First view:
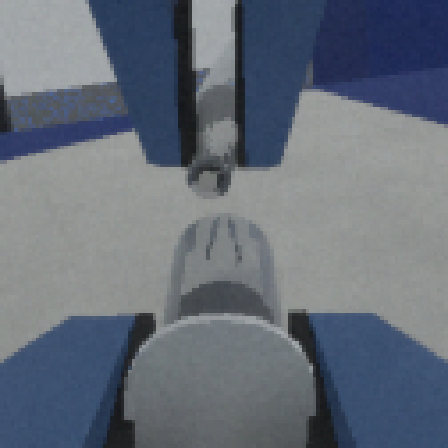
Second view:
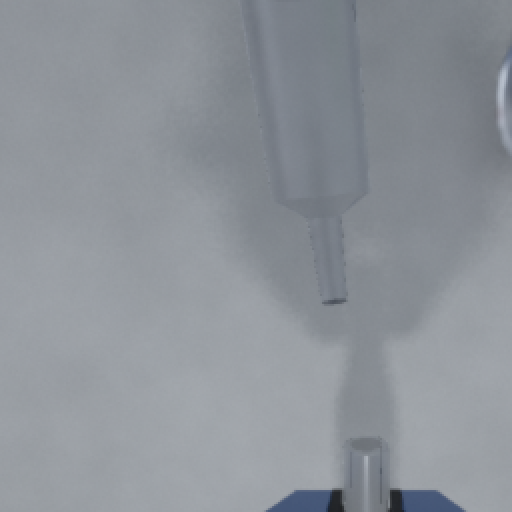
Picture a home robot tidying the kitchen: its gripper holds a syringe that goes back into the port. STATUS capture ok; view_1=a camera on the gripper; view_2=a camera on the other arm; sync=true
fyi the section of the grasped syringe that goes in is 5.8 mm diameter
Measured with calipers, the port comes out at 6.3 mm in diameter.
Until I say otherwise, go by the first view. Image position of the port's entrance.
(208, 178)
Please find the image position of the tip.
(223, 229)
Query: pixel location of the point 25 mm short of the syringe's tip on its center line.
(223, 280)
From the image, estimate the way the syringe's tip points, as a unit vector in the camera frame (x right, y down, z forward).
[-0.01, -0.32, 0.95]
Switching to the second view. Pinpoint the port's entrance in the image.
(366, 444)
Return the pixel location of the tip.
(334, 301)
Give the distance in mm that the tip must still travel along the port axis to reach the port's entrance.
27.8 mm
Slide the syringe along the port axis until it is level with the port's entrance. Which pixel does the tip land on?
(338, 442)
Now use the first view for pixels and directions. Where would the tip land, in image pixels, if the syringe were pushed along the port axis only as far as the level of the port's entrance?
(235, 181)
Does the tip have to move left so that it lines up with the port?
yes
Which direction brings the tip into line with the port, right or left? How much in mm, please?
5.5 mm left
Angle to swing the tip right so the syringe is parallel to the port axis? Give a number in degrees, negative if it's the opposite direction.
4
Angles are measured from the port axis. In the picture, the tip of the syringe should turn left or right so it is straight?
right
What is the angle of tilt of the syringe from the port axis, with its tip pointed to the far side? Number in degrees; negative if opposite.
4
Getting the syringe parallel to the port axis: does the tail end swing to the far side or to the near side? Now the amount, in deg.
4° to the far side
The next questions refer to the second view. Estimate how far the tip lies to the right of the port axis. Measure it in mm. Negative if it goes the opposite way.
-5.6
